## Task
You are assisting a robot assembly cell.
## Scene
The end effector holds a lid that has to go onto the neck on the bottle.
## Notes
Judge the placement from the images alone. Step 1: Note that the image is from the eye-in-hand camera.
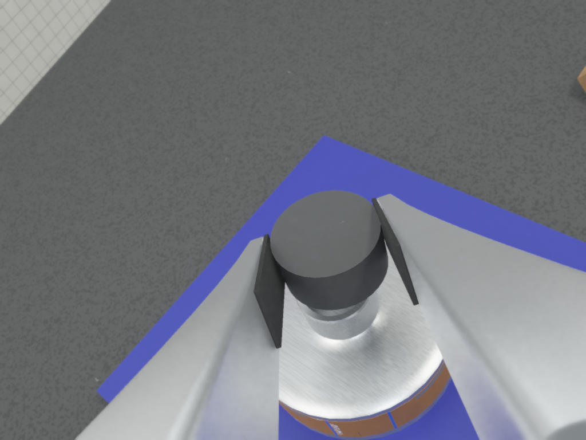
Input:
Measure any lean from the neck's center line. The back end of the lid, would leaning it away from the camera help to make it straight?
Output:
No
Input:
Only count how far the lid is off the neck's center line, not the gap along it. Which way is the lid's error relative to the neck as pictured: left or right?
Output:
Right
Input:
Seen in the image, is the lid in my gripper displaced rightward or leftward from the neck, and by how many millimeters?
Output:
Rightward, 3.3 mm
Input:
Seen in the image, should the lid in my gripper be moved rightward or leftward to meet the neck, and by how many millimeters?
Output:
Leftward, 3.3 mm
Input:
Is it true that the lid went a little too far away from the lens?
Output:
No
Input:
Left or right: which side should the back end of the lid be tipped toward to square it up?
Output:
Left
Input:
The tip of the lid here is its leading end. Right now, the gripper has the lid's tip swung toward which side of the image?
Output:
Left
